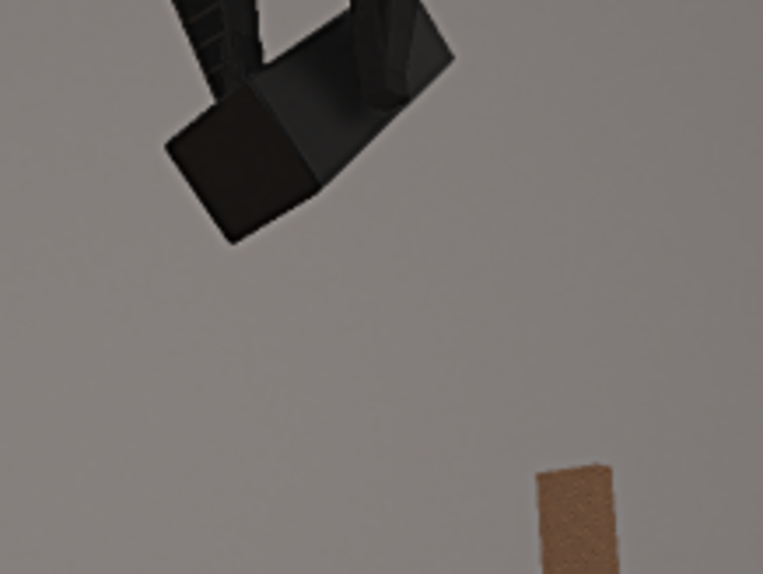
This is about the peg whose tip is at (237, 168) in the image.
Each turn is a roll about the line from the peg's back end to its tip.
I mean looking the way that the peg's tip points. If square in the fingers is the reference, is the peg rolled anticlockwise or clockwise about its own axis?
Clockwise
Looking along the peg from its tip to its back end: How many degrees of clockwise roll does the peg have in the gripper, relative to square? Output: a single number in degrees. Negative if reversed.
-10
